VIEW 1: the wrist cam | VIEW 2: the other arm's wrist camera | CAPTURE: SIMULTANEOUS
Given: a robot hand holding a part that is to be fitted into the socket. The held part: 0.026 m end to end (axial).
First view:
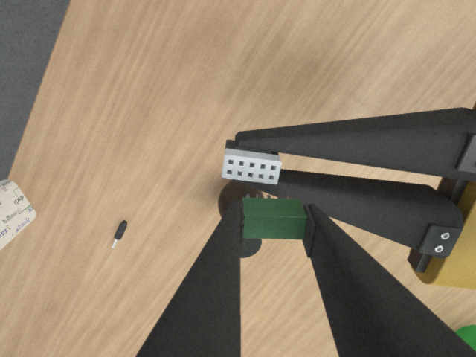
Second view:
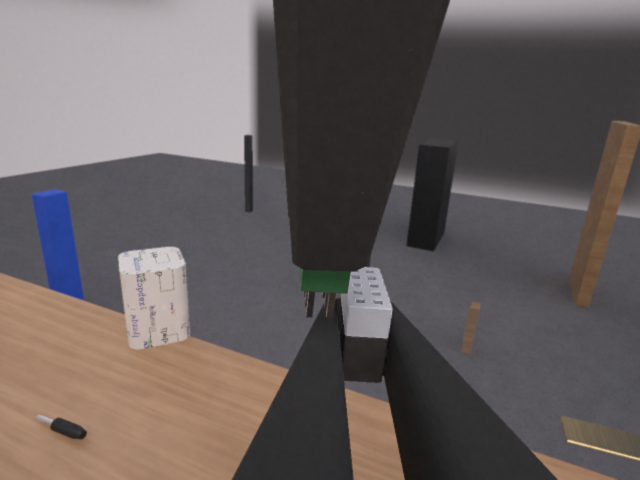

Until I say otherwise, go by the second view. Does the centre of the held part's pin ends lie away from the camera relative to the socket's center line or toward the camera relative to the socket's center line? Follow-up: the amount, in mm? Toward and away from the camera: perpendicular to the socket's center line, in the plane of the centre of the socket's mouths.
toward, 12.1 mm
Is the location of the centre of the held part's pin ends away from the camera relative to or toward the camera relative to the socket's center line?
toward
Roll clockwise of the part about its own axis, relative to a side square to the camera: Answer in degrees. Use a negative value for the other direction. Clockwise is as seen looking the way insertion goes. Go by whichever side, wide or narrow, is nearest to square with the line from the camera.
-8.3
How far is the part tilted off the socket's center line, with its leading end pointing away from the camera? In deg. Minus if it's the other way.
0.8
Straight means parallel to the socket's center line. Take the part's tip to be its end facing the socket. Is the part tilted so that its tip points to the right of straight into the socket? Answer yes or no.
no
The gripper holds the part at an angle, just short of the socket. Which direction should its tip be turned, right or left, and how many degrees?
Right, 2.3 degrees
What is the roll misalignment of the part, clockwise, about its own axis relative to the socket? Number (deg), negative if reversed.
-5.3
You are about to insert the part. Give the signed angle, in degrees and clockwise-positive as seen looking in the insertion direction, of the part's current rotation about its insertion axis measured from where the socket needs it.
-5.3°
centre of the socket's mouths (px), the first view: [251, 170]
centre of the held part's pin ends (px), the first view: [268, 200]
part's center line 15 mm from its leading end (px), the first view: [271, 215]
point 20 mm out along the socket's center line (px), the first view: [252, 188]
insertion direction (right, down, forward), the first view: [0.01, -0.41, 0.91]
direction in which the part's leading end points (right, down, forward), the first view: [-0.02, -0.38, 0.93]
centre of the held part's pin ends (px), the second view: [315, 296]
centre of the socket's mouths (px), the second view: [365, 284]
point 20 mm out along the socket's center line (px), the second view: [373, 220]
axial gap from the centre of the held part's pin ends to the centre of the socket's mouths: 0.7 mm
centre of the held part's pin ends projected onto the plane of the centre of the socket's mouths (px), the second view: [315, 298]
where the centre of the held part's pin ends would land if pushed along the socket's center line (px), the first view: [267, 200]
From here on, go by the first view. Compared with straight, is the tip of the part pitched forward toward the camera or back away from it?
The tip is pitched back away from the camera.
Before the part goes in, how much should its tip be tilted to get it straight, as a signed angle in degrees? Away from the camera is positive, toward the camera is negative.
-1.8°
